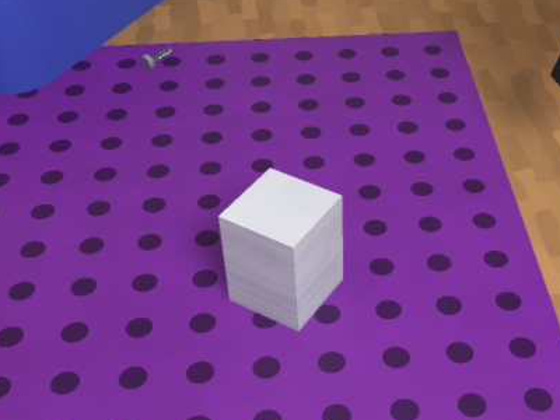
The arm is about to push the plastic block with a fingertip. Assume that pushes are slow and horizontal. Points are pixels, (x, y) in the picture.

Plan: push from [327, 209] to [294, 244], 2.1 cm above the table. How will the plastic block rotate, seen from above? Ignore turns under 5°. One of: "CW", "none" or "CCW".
none
